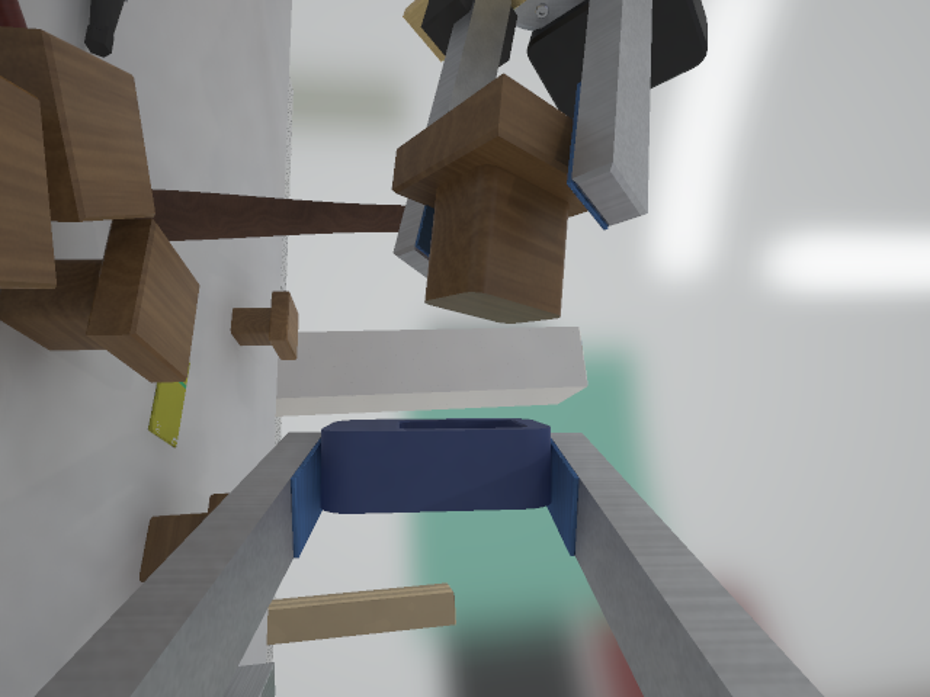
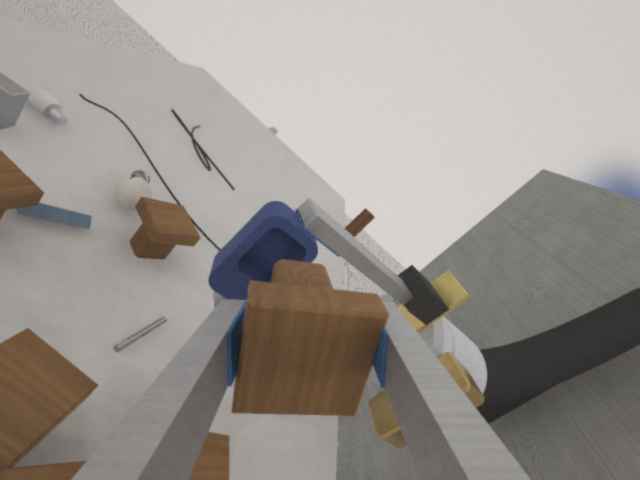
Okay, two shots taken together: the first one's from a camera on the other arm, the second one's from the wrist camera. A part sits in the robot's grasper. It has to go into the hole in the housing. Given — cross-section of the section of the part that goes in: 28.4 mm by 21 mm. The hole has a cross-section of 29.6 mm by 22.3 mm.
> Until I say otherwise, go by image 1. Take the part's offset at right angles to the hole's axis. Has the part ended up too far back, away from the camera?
No

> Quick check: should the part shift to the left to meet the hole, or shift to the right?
It should shift to the left.

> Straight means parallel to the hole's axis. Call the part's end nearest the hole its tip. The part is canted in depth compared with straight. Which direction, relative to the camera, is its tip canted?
Toward the camera

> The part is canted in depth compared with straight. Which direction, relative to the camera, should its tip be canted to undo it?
Away from the camera

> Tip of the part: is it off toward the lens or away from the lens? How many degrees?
Toward the lens, 4°

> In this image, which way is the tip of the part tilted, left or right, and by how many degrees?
Left, 6 degrees

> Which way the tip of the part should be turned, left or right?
It should be turned to the right.
